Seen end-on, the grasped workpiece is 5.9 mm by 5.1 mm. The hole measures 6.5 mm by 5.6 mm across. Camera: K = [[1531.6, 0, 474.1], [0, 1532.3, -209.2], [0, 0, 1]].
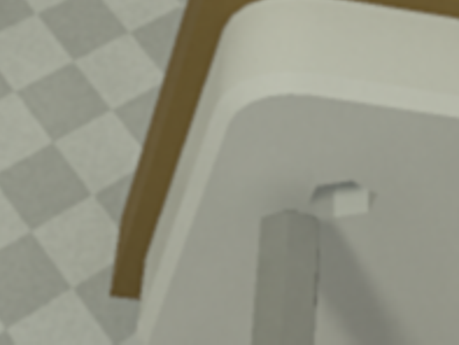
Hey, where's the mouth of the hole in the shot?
(342, 199)
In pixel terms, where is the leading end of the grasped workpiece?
(290, 223)
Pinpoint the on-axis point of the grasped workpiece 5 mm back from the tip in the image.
(287, 275)
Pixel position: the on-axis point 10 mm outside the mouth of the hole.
(338, 303)
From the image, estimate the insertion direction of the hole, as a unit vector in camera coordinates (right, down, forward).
[-0.03, -0.71, 0.71]
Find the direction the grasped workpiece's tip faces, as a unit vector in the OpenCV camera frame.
[-0.03, -0.71, 0.71]
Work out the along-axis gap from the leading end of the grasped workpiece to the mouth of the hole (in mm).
2
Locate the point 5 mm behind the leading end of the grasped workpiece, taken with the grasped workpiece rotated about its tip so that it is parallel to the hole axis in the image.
(287, 275)
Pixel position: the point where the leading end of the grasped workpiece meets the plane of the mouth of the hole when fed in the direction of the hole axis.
(291, 204)
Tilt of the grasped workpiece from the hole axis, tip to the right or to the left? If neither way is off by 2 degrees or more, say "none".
none
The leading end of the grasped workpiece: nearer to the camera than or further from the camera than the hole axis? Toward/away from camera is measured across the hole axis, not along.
further
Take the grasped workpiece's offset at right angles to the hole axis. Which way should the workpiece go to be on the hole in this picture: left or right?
right
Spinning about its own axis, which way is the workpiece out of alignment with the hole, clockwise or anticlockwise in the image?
It's out anticlockwise.
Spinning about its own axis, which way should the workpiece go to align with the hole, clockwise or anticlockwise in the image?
It should go clockwise.
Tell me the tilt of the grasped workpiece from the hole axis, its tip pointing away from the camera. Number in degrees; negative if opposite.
0
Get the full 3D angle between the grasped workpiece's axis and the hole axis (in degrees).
0
